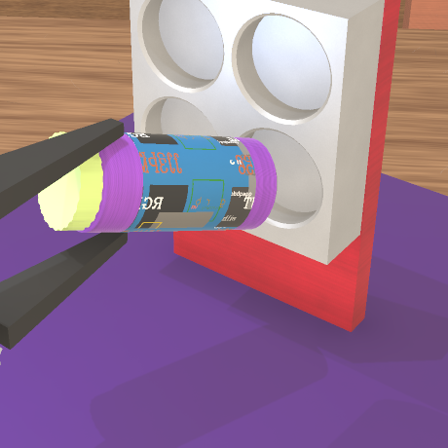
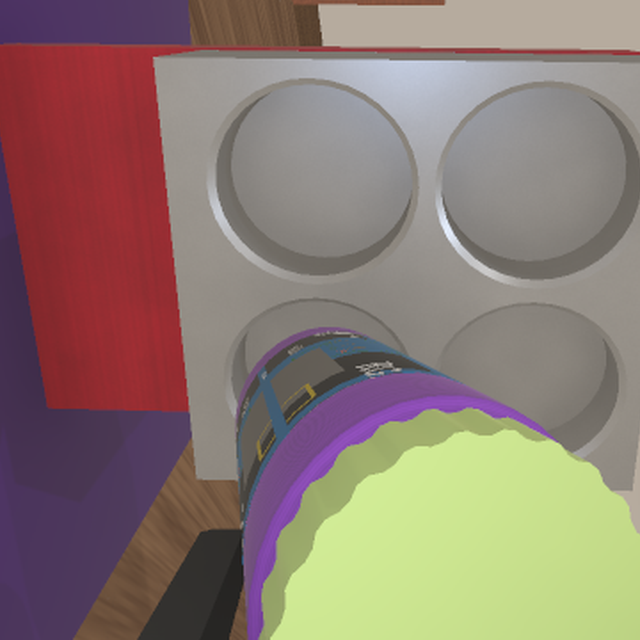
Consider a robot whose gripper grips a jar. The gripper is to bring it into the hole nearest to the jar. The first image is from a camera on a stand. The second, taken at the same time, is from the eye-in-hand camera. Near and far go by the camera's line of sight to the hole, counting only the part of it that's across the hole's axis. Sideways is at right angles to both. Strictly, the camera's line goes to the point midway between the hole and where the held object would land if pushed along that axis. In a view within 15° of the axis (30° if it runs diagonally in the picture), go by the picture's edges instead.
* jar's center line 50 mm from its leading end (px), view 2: (359, 465)
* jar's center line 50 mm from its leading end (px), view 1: (175, 182)
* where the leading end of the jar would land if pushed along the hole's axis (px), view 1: (269, 169)
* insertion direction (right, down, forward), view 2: [0.03, -0.28, 0.96]
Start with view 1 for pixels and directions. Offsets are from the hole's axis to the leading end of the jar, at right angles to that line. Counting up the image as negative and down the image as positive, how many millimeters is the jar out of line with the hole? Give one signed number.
-6.1 mm
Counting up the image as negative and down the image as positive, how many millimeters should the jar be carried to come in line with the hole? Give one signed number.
+6.1 mm
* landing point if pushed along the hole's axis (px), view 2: (334, 377)
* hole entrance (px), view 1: (274, 179)
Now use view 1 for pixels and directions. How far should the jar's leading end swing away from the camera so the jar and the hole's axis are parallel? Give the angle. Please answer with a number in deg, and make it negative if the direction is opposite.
+1
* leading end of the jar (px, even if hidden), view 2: (324, 413)
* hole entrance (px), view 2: (319, 386)
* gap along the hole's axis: 19.6 mm
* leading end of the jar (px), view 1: (250, 183)
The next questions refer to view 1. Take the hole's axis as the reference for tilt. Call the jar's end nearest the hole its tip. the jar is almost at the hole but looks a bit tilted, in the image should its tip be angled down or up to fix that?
its tip should be angled up.
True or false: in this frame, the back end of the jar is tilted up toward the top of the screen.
True
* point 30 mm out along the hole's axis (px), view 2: (301, 447)
